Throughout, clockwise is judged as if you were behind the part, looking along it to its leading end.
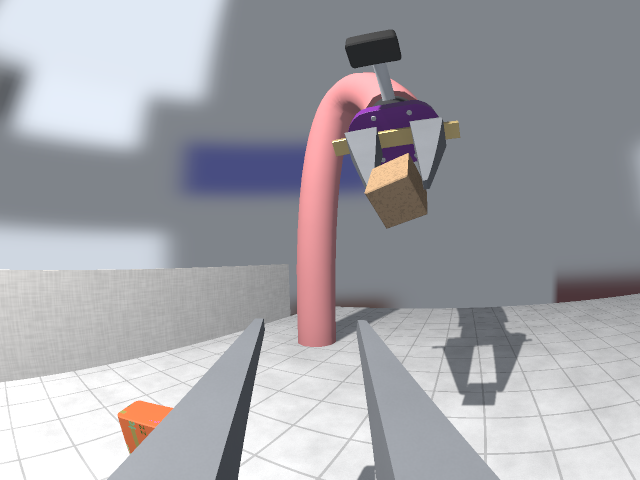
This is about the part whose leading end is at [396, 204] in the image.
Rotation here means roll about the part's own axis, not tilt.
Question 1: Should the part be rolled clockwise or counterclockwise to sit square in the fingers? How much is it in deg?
counterclockwise, 18 deg

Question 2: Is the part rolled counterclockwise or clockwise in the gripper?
clockwise
